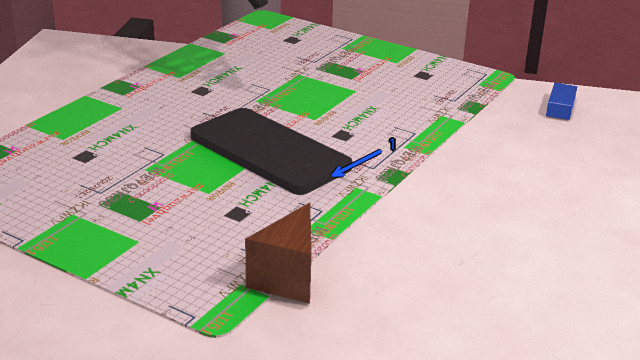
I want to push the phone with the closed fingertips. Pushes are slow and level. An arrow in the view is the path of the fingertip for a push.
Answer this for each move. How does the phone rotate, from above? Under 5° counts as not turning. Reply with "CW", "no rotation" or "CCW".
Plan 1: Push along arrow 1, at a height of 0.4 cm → CW
